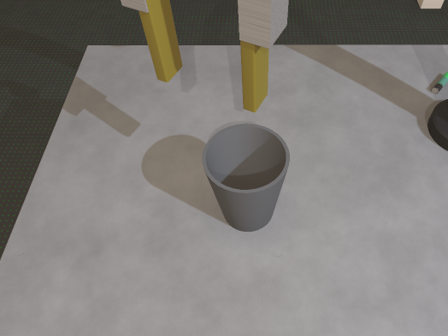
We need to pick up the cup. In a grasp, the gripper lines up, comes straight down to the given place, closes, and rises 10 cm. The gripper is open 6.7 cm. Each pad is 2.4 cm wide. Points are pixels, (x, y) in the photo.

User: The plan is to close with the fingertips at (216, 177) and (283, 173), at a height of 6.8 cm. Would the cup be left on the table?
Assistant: Yes.
